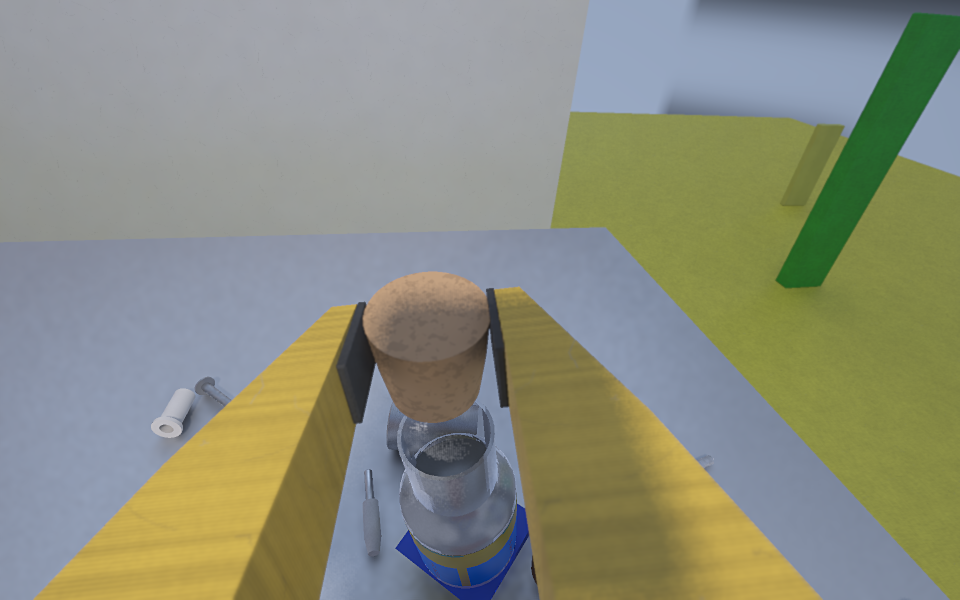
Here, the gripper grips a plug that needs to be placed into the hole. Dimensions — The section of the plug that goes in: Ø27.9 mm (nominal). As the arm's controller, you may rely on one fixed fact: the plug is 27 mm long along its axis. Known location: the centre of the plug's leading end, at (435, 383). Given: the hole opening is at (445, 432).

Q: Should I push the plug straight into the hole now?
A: Not yet. Tilt the plug's tail end 3° left, pivoting on its leading end. Then guide it straight in.
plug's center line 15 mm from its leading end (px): (431, 347)
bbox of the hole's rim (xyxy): [401, 394, 490, 476]
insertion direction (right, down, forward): [0.05, 0.70, 0.71]
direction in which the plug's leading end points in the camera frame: [0.00, 0.73, 0.69]
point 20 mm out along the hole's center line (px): (438, 397)
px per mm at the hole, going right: 3.2
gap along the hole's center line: 27.0 mm
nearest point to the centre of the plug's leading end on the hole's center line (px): (435, 383)
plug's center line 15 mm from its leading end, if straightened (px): (428, 348)
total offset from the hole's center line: 0.0 mm
